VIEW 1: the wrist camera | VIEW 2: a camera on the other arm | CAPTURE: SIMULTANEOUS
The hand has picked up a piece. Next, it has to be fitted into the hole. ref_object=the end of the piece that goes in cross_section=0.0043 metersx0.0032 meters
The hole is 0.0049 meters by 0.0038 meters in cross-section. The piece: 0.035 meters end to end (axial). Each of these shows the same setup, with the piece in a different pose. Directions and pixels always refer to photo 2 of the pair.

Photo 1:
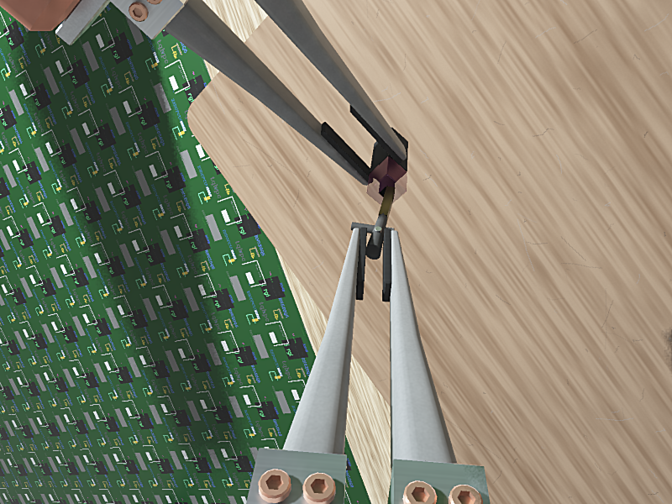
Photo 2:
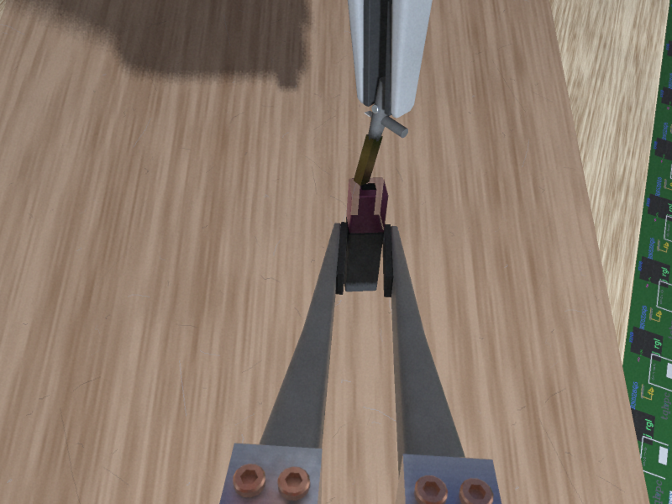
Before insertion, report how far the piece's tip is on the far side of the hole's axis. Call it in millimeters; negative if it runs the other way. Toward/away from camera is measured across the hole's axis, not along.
-0.5
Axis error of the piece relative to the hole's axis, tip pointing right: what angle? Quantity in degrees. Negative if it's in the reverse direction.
-10
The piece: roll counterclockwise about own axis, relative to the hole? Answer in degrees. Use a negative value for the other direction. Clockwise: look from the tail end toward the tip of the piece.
+39
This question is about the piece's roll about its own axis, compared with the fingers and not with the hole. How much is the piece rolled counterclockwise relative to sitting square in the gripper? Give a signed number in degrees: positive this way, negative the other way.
+1
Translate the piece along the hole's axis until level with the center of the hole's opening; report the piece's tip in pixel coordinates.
[360, 186]
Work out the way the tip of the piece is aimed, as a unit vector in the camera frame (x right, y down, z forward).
[-0.21, 0.72, 0.66]
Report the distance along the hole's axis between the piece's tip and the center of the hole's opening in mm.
2.0 mm

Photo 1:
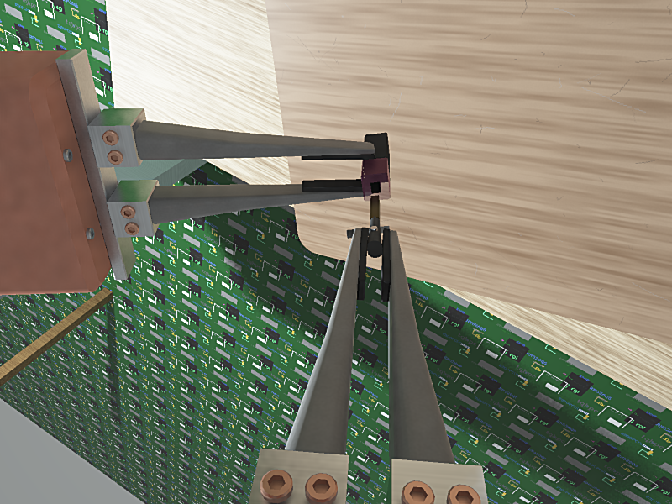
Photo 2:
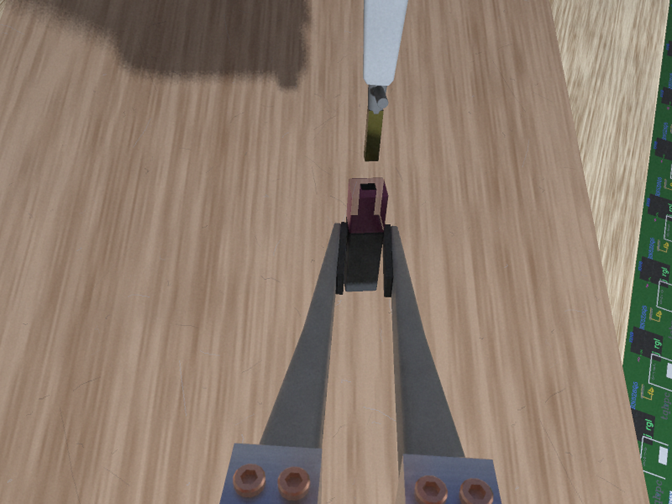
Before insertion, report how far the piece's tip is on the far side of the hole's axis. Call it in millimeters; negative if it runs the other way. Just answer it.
+0.1
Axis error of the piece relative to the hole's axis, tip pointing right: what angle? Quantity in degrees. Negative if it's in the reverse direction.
0
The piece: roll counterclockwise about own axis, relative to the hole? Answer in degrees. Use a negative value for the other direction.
0
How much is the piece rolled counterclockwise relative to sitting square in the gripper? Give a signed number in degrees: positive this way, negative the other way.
+10
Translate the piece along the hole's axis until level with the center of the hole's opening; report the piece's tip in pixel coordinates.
[368, 186]
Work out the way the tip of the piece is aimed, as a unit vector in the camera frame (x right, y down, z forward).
[-0.04, 0.75, 0.67]
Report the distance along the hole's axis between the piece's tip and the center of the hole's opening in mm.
10.5 mm

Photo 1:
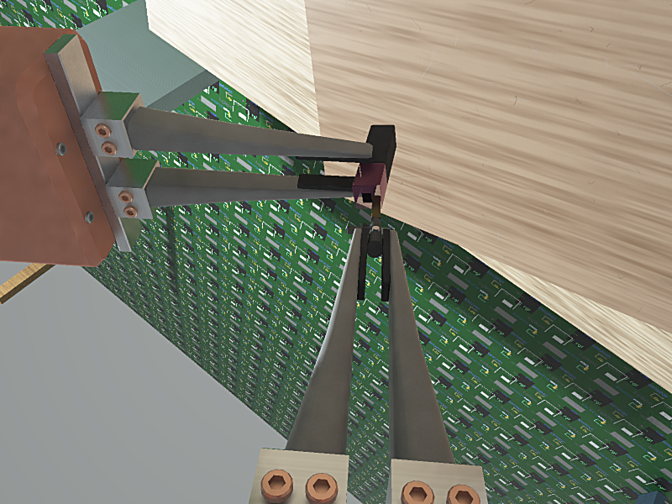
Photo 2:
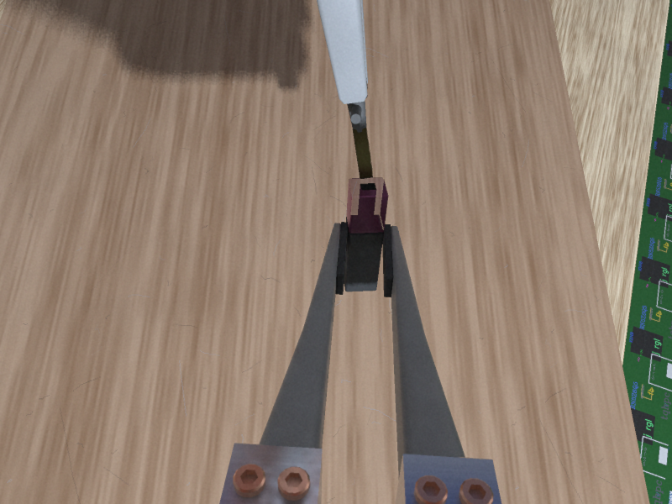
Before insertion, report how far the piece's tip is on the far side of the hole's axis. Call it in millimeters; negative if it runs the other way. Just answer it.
+3.8
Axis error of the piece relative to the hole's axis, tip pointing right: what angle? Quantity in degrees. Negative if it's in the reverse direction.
+12
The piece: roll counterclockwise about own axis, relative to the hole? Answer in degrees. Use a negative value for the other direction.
-8
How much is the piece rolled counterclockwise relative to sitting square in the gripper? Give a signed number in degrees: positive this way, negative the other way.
0
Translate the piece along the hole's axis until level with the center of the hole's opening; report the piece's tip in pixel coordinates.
[366, 179]
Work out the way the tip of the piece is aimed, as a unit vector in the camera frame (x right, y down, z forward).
[0.16, 0.82, 0.55]
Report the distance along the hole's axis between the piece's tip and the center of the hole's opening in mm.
1.4 mm

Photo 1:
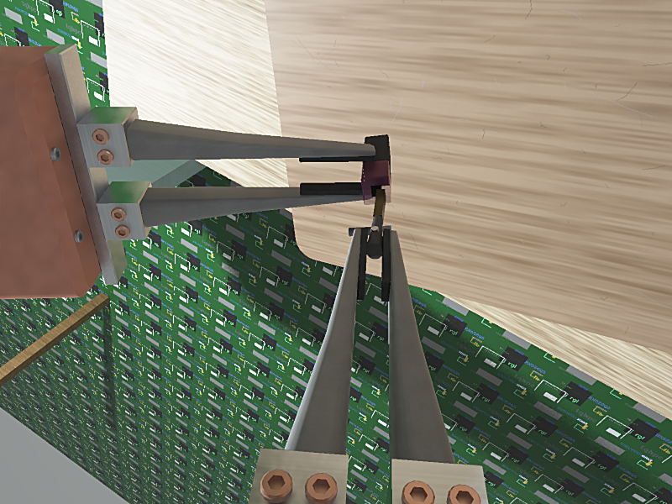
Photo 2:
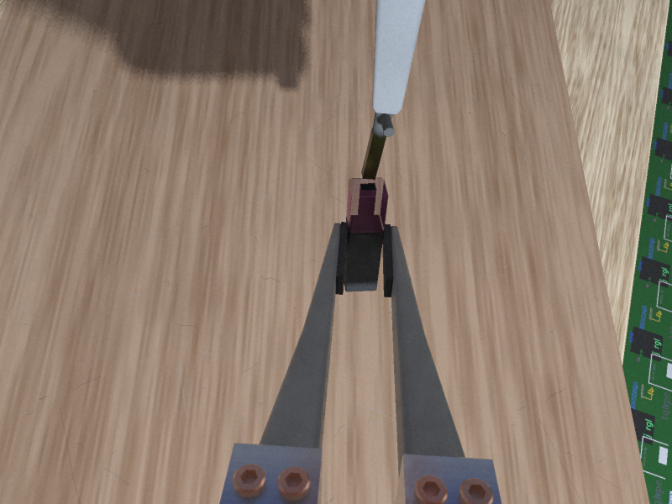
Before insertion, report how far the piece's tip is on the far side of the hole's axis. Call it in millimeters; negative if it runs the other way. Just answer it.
+2.0
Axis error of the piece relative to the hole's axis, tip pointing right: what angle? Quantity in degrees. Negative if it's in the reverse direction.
-7
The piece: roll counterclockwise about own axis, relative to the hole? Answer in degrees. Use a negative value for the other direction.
0
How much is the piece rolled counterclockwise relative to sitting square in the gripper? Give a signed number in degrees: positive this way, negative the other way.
+10
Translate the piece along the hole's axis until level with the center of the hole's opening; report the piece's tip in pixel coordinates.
[367, 183]
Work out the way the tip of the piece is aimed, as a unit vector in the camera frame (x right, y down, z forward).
[-0.16, 0.69, 0.71]
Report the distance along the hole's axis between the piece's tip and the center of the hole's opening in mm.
2.6 mm

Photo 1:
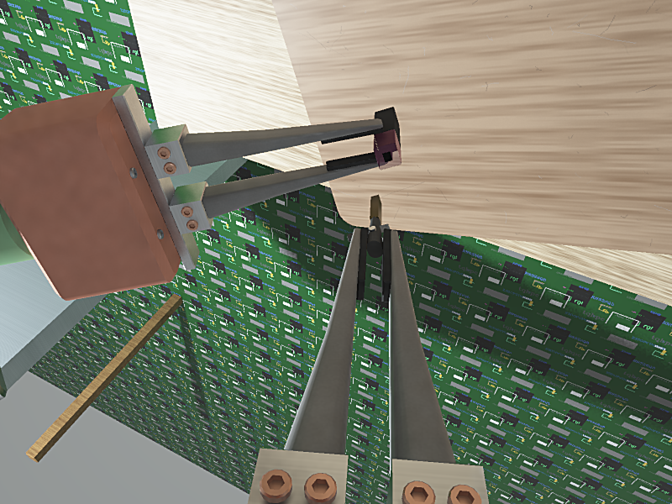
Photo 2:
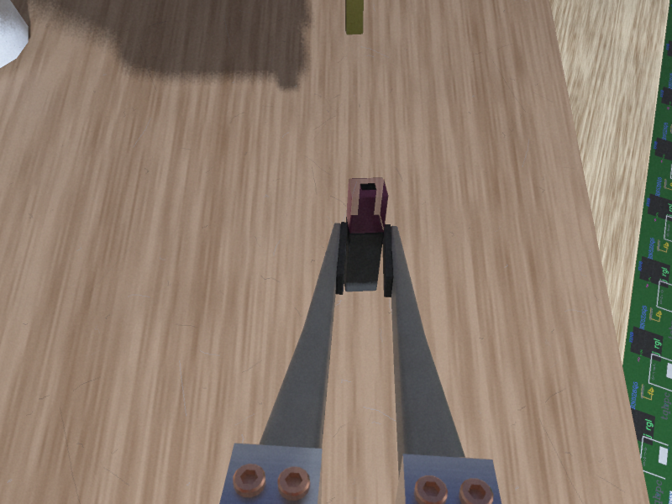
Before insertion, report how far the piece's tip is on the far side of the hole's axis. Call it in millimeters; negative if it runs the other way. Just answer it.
-3.8
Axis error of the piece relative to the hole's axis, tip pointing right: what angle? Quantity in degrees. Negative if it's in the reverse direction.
+3
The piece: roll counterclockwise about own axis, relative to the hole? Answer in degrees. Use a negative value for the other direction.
0
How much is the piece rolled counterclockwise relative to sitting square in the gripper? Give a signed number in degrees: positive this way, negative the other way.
+20
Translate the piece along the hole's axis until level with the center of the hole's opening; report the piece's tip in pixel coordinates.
[344, 191]
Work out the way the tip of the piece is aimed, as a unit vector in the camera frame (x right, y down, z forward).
[0.01, 0.74, 0.67]
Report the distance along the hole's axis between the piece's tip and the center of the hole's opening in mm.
50.3 mm
